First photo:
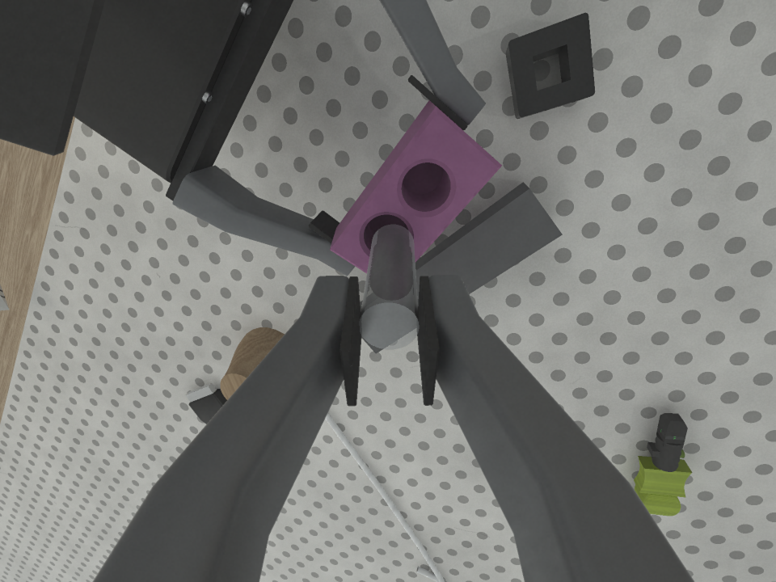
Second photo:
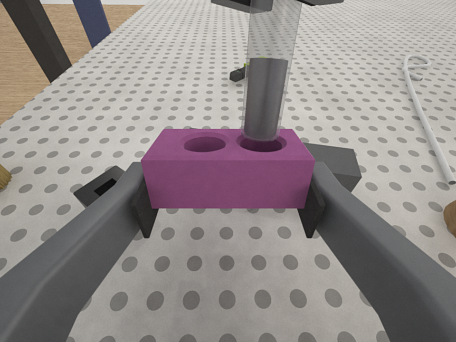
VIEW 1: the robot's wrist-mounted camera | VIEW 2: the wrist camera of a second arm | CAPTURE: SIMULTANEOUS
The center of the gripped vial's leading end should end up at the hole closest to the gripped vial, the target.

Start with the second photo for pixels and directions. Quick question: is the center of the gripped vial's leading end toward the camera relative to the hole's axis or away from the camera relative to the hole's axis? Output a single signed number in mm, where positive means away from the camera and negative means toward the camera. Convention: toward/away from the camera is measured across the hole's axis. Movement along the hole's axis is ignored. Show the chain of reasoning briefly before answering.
The second photo: tip at (259, 135), hole at (261, 141)
The first photo: tip at (393, 242), hole at (386, 238)
Let g be the gap along the axis, d the offset away from the second photo's camera, and s the offset to the right in the second photo
s ≈ -1.0 mm
In the second photo it looks 2.6 mm out along the axis: 0.92 g + 0.39 d = 2.6
In the first photo it looks 2.7 mm across the axis (right is positive): 0.7 d - 0.72 s = 2.7
Solving: g = 1.6 mm, d = 2.8 mm
=> 2.8

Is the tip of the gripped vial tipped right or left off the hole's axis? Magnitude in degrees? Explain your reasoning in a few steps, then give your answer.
Tip at (259, 135)
30 mm back along its center line: (268, 61)
If it were straight, that would be at (265, 61)
The difference has a component of 3.3 px right
At about 2.66 px/mm, that's 3.3 / 2.66 = 1.2 mm
Its rear end leans asin(1.2 / 30) = 2° that way, so its tip points left
=> left, 2°

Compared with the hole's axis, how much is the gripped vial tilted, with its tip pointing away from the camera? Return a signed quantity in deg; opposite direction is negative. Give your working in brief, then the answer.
If it were straight, the gripped vial would be seen about 68° from end-on
It's seen about 68° from end-on
Its rear end leans 68 - 68 = 0°
=> 0
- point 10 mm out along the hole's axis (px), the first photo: (386, 248)
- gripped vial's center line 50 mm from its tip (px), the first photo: (389, 318)
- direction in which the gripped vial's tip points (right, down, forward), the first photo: [0.03, -0.55, 0.83]
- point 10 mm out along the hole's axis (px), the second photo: (263, 119)
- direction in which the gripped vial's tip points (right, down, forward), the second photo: [-0.04, 0.85, 0.53]
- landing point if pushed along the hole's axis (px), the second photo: (259, 138)
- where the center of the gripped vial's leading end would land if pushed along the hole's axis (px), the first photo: (392, 241)

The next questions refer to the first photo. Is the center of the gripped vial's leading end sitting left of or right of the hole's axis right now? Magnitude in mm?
right, 2.6 mm

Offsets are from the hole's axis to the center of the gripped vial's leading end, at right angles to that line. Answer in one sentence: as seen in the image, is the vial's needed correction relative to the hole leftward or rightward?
Its needed correction is leftward.
